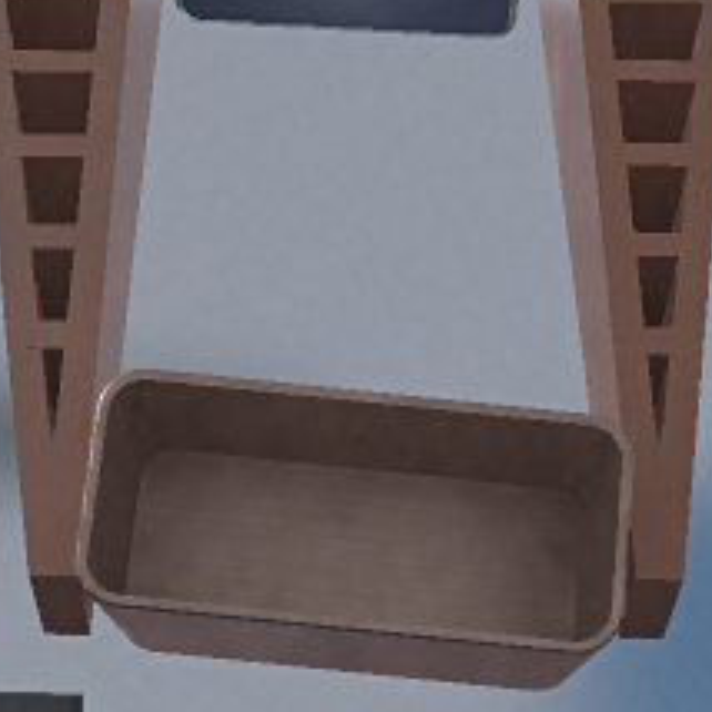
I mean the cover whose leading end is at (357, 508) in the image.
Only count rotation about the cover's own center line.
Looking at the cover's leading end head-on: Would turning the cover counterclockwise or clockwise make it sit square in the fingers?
counterclockwise
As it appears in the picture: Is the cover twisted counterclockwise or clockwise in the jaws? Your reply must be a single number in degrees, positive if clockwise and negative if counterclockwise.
+6
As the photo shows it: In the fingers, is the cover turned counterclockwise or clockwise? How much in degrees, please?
6° clockwise
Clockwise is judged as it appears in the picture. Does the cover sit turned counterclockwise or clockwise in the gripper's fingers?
clockwise
